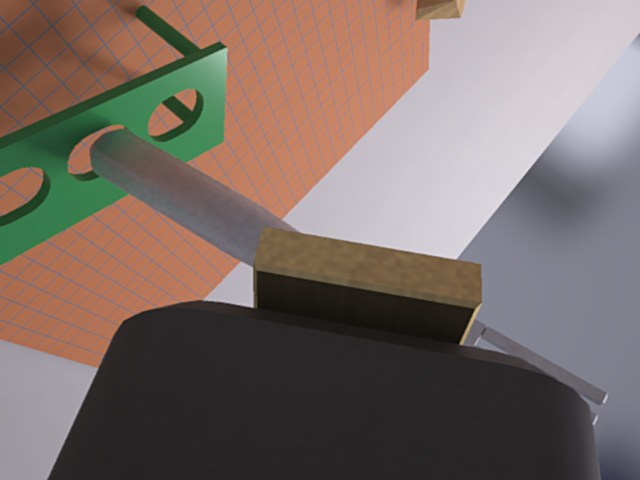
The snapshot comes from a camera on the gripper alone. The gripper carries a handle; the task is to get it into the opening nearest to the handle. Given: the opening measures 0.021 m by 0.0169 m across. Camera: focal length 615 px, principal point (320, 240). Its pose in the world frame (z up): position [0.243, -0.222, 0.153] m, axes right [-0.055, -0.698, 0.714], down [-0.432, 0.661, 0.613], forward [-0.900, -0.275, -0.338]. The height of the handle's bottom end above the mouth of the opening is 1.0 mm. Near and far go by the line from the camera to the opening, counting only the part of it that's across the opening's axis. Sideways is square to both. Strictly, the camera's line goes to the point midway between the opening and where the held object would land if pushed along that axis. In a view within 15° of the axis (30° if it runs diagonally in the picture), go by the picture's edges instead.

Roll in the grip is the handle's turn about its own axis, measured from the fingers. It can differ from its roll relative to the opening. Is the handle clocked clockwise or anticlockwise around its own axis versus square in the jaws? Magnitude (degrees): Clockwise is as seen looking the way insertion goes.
13.4° anticlockwise
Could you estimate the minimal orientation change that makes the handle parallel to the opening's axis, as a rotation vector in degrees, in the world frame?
[-10, -3, 0]
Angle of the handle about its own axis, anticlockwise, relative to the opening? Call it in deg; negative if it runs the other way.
13.4
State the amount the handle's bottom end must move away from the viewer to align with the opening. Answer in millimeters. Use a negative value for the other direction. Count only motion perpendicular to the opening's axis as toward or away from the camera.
3.3
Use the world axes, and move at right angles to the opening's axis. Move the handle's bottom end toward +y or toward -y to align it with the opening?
+y
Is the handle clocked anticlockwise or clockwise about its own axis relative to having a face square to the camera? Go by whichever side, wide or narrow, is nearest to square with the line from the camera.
Clockwise
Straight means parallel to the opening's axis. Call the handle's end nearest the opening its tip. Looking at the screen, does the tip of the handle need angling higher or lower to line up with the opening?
Higher
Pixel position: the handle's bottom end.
(102, 145)
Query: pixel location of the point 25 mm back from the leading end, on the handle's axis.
(168, 185)
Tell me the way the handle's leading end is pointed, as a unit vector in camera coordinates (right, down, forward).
[-0.82, -0.47, 0.33]
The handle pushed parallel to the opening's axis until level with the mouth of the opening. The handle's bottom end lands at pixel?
(100, 143)
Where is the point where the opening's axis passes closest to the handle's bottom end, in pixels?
(103, 155)
